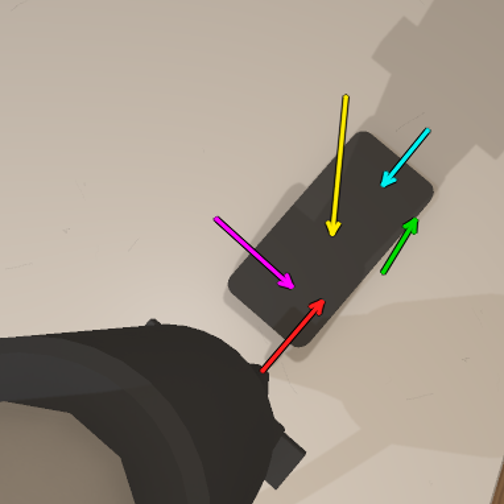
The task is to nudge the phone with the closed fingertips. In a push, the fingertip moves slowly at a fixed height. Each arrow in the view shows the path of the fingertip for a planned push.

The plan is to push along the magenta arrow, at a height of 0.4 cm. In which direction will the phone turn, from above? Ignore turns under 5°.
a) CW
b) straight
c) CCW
c
